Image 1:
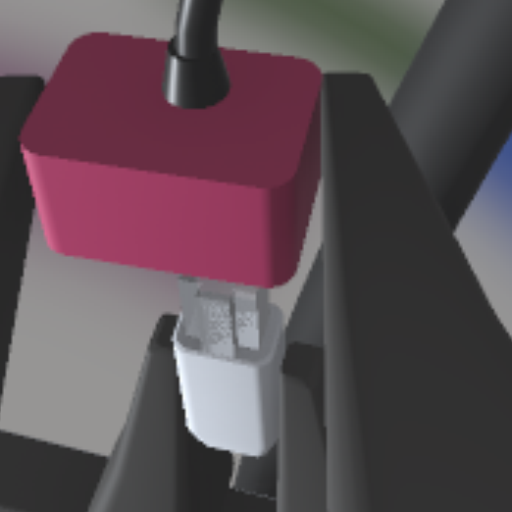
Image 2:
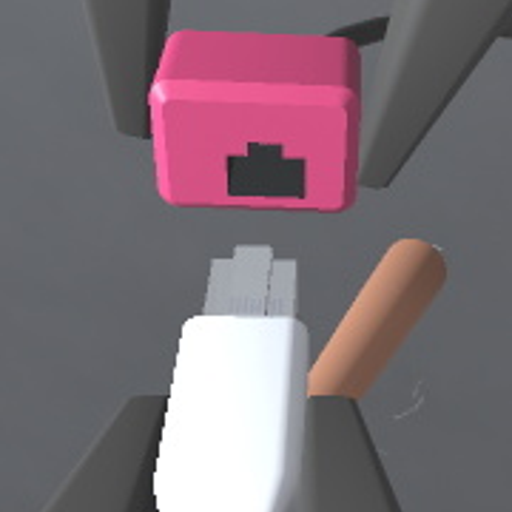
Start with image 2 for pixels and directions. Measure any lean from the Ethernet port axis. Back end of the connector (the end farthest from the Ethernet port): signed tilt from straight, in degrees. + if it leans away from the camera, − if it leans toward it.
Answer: 2°
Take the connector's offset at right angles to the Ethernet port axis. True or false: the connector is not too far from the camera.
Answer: False
